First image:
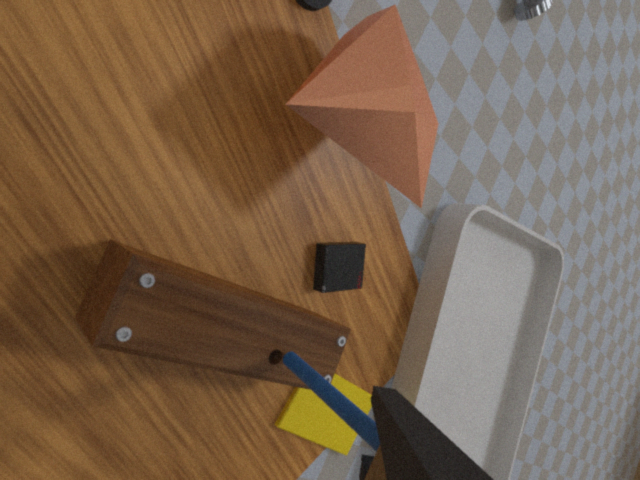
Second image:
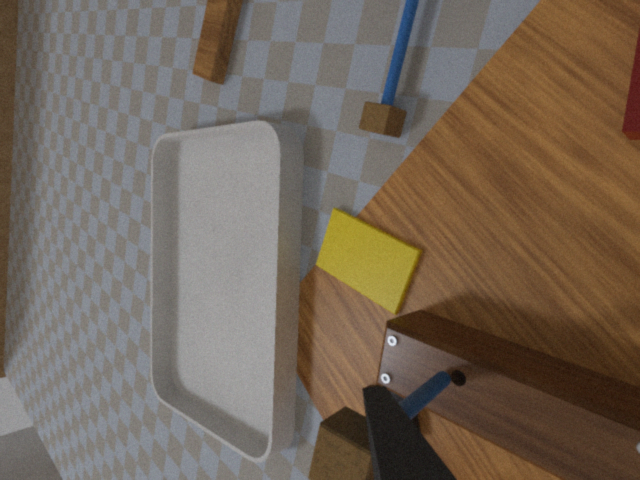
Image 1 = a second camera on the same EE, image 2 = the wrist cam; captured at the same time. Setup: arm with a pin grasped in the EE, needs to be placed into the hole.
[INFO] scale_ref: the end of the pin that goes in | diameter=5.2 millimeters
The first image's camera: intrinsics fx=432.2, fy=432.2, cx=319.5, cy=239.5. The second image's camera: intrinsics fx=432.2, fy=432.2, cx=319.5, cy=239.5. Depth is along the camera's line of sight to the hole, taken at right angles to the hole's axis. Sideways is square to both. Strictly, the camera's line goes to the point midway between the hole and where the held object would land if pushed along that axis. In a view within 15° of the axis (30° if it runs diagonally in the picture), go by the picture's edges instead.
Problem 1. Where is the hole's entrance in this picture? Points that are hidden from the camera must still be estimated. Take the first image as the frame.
(275, 357)
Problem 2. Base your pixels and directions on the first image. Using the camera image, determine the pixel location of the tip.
(288, 358)
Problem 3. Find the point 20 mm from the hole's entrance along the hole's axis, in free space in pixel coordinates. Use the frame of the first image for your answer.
(309, 380)
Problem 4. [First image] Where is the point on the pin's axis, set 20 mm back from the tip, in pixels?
(317, 383)
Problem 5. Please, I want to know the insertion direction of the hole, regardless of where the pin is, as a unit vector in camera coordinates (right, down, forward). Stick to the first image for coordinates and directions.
[-0.61, -0.14, 0.78]
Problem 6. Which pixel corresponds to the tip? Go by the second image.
(443, 378)
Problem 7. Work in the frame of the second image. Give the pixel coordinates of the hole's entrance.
(458, 378)
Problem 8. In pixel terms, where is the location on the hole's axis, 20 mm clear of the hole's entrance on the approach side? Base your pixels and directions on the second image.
(430, 396)
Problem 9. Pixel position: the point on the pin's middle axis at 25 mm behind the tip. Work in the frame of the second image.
(416, 401)
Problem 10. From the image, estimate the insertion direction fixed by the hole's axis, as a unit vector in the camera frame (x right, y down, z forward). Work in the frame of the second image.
[0.66, -0.04, 0.75]
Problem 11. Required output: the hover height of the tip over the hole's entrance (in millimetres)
2.0
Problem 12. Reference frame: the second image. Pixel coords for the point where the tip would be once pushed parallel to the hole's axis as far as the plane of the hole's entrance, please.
(446, 376)
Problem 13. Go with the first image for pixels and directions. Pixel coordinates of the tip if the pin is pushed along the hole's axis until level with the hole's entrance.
(285, 356)
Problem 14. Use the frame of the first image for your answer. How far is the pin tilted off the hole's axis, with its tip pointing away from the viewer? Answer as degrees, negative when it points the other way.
+6
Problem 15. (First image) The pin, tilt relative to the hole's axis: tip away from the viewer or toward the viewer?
Away
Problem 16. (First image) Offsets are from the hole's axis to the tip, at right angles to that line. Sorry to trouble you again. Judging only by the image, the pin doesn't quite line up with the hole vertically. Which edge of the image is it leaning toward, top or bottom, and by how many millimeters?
Top, 2.2 mm
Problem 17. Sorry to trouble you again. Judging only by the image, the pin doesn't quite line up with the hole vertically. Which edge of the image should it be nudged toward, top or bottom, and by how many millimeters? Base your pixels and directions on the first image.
Bottom, 2.2 mm
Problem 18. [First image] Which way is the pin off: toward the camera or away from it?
Away from the camera, 3.6 mm.
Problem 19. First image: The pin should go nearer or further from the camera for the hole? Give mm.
Nearer, 3.6 mm.
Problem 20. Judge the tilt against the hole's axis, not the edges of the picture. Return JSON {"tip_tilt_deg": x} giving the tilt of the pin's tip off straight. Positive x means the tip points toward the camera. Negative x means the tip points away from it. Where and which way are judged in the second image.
{"tip_tilt_deg": -7}
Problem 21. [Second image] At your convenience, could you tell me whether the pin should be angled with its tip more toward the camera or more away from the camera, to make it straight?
Toward
